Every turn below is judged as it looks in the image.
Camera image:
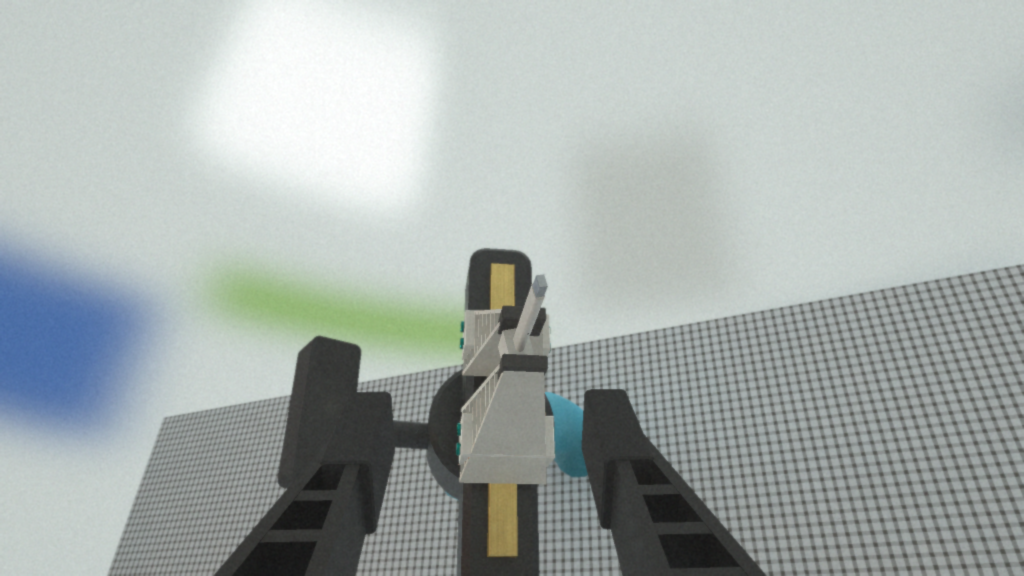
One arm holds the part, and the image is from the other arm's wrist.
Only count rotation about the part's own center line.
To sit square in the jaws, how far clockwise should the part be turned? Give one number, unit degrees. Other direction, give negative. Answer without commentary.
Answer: 13
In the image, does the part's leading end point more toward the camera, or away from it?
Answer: Toward
